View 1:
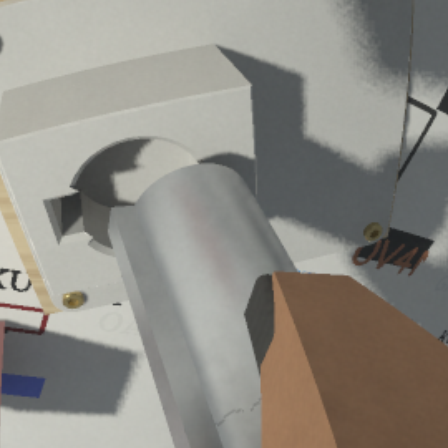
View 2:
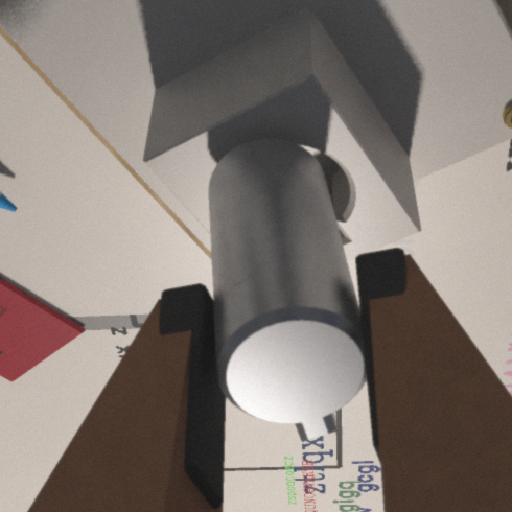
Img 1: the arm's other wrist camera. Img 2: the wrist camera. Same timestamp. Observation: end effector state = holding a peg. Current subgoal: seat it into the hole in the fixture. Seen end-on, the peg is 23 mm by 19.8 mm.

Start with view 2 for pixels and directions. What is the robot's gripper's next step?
Tilt the peg's rear end 5° to the left and 10° further from the camera, pivoting on its tip. Turn it 16° anticlockwise, as seen from its rear end. Move the peg 3.5 mm to the right and 6.0 mm further from the camera. Then slide it straight in.
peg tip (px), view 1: [187, 208]
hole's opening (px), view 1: [141, 202]
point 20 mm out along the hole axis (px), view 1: [163, 286]
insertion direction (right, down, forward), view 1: [-0.09, -0.66, 0.75]
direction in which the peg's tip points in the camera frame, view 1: [-0.22, -0.74, 0.63]
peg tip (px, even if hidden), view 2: [266, 187]
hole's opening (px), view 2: [286, 198]
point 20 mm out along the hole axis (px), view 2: [287, 280]
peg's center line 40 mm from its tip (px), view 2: [290, 342]
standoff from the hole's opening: 4.0 mm
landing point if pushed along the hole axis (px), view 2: [266, 172]
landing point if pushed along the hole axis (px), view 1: [182, 194]
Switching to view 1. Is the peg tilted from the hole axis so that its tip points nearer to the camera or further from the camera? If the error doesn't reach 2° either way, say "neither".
nearer
